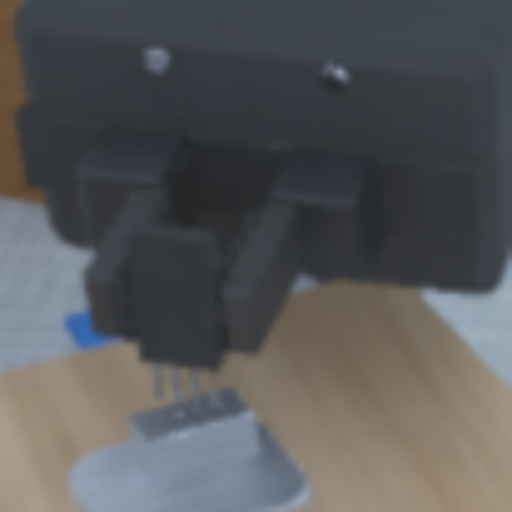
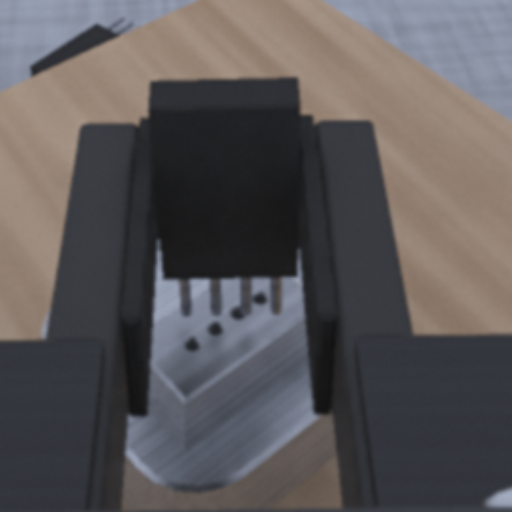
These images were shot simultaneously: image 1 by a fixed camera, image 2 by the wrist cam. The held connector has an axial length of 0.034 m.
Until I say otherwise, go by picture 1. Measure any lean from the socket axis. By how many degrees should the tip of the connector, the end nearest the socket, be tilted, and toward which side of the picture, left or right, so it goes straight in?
3° to the right
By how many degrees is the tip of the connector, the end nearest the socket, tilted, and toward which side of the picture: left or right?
3° to the left
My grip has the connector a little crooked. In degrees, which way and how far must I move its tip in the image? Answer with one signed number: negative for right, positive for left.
-3°
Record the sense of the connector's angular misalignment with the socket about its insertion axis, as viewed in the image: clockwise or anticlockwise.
clockwise
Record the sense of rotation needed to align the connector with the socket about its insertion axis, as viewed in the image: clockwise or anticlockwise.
anticlockwise
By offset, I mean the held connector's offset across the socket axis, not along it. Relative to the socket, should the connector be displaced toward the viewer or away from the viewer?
Toward the viewer
